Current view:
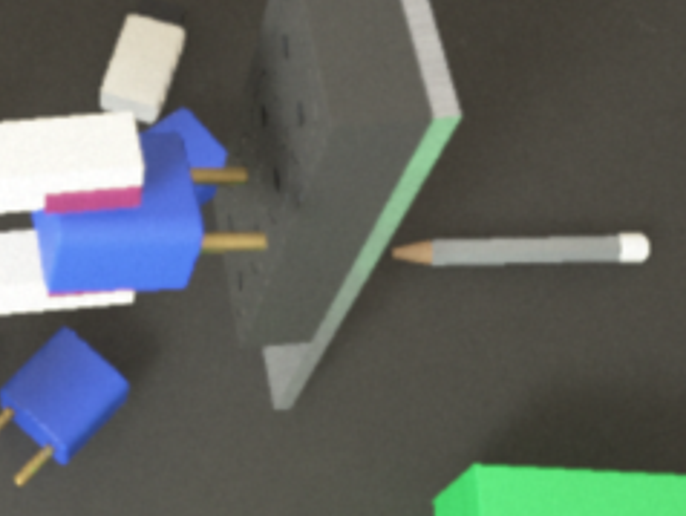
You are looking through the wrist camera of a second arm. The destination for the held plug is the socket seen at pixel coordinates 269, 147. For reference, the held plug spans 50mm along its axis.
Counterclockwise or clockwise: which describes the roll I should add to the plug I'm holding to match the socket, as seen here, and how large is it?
Clockwise, 11°.
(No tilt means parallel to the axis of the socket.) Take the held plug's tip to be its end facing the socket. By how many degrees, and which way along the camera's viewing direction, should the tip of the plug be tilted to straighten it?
7° toward the camera
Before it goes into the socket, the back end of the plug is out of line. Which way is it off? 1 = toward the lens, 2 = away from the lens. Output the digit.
1
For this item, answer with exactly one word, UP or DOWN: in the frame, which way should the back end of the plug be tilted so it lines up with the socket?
DOWN
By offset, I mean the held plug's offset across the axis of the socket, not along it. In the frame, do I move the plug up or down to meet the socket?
up
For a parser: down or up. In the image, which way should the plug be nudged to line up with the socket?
up
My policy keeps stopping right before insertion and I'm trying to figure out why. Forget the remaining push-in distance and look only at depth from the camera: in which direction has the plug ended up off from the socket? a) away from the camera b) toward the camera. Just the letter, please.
b
